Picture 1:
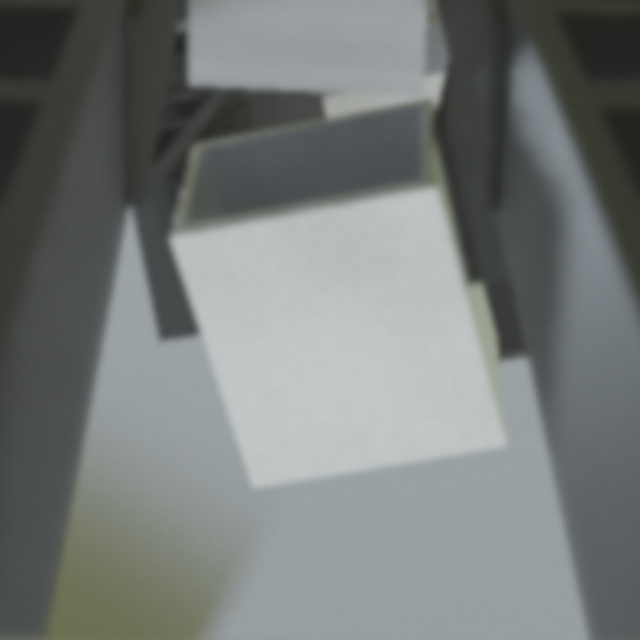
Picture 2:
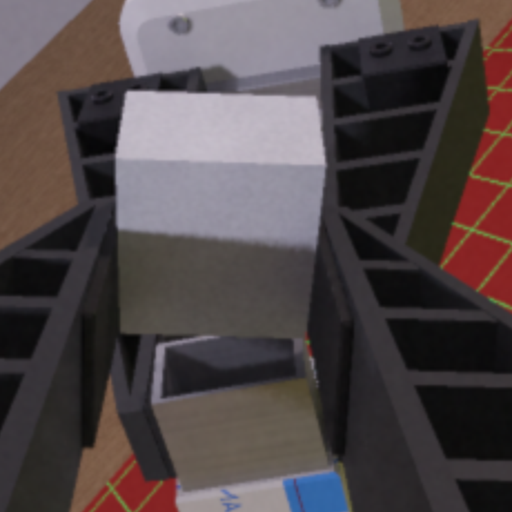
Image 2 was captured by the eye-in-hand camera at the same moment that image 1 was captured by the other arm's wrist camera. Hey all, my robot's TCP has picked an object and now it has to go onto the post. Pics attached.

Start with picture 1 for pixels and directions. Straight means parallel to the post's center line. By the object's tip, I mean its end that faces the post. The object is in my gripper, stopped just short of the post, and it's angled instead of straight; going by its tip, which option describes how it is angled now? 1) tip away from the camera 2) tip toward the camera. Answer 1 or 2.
2
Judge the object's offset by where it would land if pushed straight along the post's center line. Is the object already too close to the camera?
Yes
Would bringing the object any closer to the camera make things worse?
Yes
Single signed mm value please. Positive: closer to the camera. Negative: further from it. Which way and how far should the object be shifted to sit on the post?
-3.3
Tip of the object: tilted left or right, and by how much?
Left by 16°
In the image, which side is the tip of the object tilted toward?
Left
